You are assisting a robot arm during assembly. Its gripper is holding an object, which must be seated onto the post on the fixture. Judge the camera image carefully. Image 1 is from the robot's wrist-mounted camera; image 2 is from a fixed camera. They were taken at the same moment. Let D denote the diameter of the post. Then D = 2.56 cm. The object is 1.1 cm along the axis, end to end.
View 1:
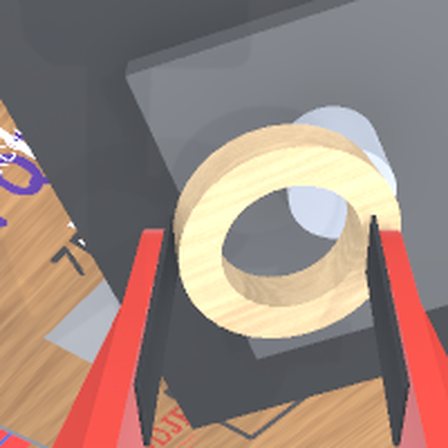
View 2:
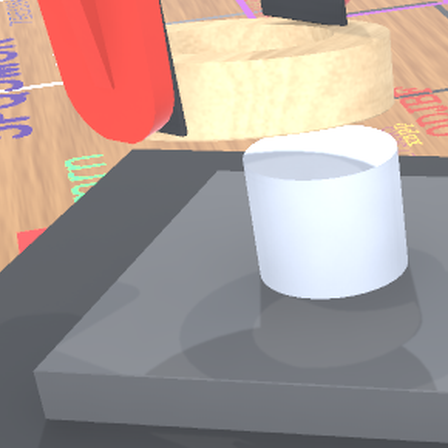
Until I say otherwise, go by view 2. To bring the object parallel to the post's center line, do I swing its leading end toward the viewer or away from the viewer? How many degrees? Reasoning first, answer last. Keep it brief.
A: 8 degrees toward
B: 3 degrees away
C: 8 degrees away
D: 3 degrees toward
If it were straight, the object would be seen about 72° from end-on
It's seen about 80° from end-on
Its back end leans 80 - 72 = 8° away from the viewer, so its leading end points toward the viewer
Answer: C
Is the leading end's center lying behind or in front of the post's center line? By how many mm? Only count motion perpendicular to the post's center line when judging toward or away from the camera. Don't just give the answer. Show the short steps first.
View 2: leading end at (242, 110), post at (320, 151)
View 1: leading end at (281, 221), post at (342, 195)
Let g be the gap along the axis, d the offset away from view 2's camera, and s the offset to the right in view 2
s ≈ -11.3 mm
In view 2 it looks 7.2 mm out along the axis: 0.94 g + 0.34 d + 0.01 s = 7.2
In view 1 it looks -14.4 mm across the axis (right is positive): 0.93 d + 0.36 s = -14.4
Solving: g = 11.8 mm, d = -11.1 mm
Answer: 11.1 mm in front
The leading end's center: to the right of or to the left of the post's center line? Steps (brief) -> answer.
Leading end at (242, 110), post at (320, 151)
Gap along the axis ≈ 11.8 mm
Pushed straight on, it lands at (253, 183)
Its miss has a component of 70.4 px to the left
Scale that way ≈ 6.21 px/mm
Offset = 70.4 / 6.21 = 11.3 mm
Answer: left
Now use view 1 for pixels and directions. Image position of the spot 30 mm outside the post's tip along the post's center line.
(368, 280)
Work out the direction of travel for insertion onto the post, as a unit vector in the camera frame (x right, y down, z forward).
[-0.09, -0.51, 0.85]
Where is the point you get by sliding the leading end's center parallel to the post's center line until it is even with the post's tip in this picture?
(276, 190)
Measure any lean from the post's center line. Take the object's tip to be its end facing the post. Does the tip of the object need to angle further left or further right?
Further right
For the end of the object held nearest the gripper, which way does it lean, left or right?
right
